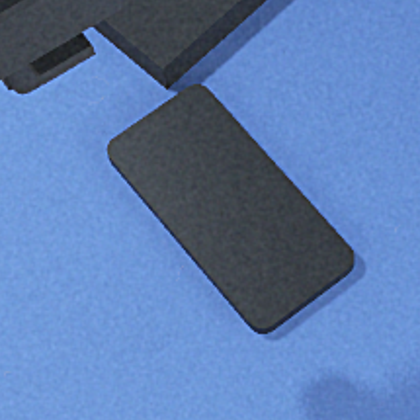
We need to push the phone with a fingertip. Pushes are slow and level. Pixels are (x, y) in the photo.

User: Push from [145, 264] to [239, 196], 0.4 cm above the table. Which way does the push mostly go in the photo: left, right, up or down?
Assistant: right

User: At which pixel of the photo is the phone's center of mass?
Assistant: [228, 205]

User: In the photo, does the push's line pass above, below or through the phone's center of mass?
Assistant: Through it

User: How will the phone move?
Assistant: It slides along with almost no turn.
